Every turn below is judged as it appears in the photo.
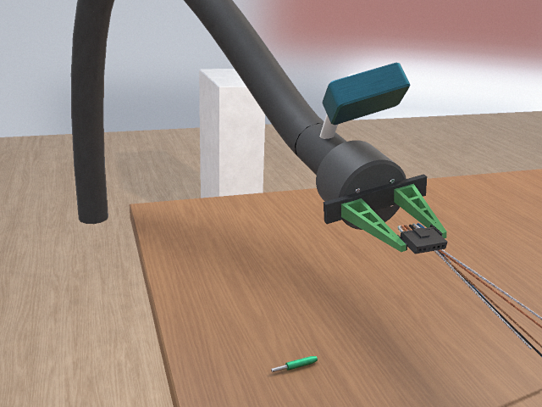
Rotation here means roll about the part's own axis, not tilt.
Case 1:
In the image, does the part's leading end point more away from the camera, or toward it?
toward
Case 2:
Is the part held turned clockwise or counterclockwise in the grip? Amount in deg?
10 deg clockwise
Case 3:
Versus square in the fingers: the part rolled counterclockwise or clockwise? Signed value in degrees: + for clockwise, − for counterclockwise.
10
